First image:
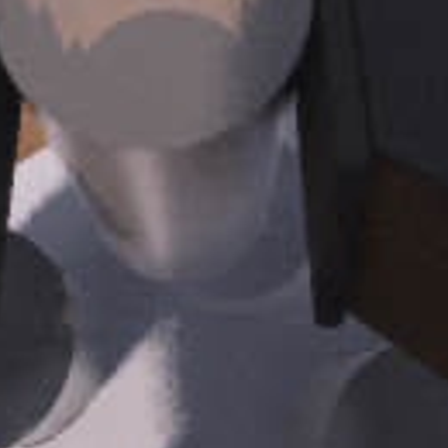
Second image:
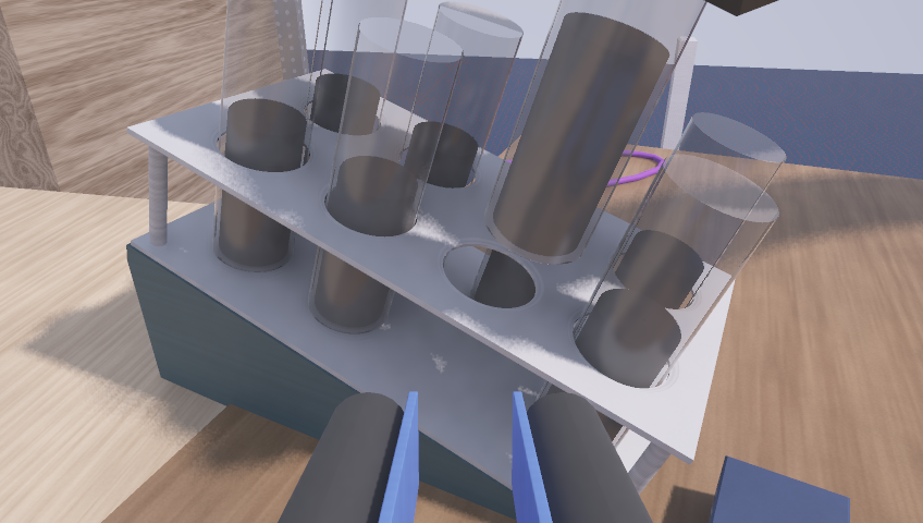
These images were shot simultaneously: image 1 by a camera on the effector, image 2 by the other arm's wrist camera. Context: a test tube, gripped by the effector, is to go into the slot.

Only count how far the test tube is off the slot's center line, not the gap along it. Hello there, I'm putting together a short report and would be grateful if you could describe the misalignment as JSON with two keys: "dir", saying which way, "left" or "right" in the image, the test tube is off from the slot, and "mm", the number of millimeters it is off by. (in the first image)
{"dir": "left", "mm": 8.7}

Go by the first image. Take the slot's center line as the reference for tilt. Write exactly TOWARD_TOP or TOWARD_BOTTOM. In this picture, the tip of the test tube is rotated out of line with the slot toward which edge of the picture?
TOWARD_BOTTOM

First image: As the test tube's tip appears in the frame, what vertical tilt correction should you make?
Tip tilted up

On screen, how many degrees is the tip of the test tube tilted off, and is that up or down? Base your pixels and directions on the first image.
1.8°, down
